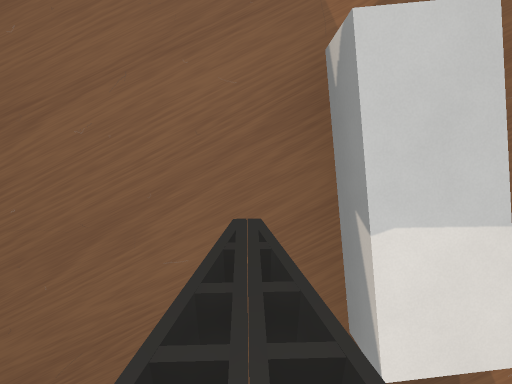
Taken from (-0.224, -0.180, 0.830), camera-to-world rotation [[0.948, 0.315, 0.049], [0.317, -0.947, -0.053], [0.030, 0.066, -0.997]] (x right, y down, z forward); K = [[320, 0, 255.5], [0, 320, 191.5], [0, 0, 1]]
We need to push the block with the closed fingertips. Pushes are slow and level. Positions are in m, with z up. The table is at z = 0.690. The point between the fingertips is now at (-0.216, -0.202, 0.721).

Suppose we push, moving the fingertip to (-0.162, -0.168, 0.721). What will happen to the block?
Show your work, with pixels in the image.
The push goes from (247, 238) to (427, 195).
In the image, it goes mostly right.
The center of mass is at (412, 192). Projected to the push's height, it's at (432, 194).
The push's line passes through the center of mass.
Pushing right, through the center of mass, slides it with almost no turn.
Answer: It slides along with almost no turn.
